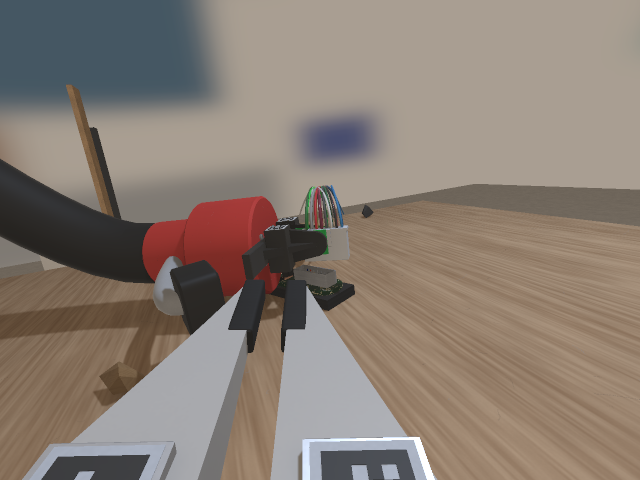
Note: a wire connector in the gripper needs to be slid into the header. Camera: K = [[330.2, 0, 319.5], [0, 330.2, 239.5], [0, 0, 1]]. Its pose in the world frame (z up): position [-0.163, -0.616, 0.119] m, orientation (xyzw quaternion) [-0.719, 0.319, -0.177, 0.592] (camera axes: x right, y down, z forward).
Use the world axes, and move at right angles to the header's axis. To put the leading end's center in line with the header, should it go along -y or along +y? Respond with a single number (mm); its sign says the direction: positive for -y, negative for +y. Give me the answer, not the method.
-18.9

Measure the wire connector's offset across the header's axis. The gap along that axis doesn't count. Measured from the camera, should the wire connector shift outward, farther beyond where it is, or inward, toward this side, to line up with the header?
Outward

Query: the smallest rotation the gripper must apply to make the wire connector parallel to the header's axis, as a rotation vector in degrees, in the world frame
[0, -2, 0]

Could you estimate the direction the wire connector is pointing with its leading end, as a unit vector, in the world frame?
[-0.03, 0.00, -1.00]

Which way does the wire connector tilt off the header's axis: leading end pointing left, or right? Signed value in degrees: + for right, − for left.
-1.1

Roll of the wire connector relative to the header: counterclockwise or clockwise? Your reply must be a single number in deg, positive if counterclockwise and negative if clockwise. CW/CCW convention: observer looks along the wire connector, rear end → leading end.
+31.5

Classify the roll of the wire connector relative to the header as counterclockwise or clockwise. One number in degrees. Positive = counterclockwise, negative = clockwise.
+31.5
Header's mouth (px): (313, 269)
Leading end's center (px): (327, 258)
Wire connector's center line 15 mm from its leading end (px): (325, 241)
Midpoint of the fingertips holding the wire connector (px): (328, 239)
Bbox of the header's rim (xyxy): [294, 264, 334, 274]
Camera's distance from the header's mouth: 29.6 cm
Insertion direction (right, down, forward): [0.12, 0.96, 0.24]
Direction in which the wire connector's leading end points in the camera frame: [0.10, 0.97, 0.21]
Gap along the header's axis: 12.3 mm
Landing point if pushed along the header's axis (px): (329, 272)
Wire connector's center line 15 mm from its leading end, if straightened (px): (325, 241)
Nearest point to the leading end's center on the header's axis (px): (312, 256)
